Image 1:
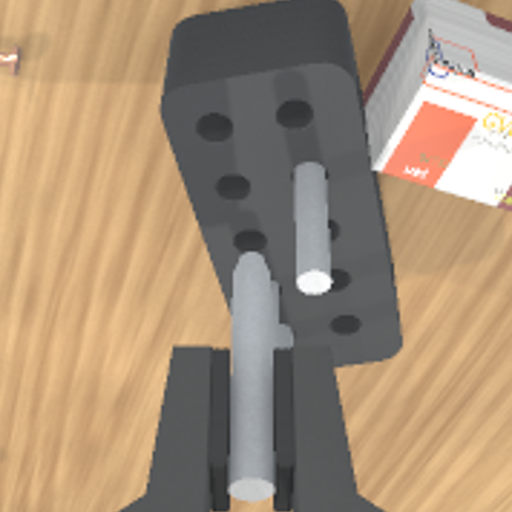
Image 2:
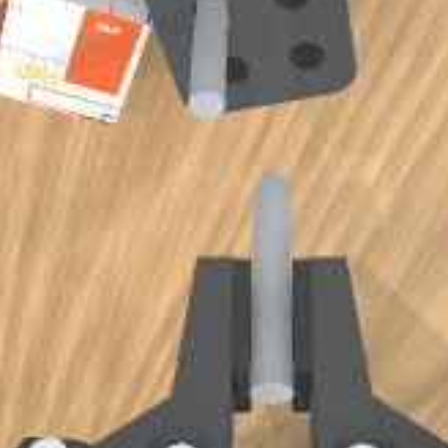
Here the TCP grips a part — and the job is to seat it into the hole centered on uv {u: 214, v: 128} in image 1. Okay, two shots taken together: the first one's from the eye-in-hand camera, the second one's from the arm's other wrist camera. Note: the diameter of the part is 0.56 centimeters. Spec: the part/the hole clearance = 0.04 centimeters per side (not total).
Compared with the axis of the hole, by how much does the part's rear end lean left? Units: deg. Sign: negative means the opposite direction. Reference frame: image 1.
-1
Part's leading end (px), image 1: [251, 260]
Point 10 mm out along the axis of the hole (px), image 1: [212, 166]
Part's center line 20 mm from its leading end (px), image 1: [251, 367]
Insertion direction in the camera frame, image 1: [0.02, -0.58, 0.81]
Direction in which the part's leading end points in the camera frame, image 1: [0.00, -0.58, 0.82]
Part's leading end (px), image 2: [271, 178]
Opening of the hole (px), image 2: [306, 56]
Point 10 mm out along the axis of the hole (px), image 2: [309, 92]
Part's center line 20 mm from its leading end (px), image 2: [271, 278]
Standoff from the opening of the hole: 30.9 mm
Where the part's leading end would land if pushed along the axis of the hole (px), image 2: [268, 57]
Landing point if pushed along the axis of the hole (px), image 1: [254, 129]
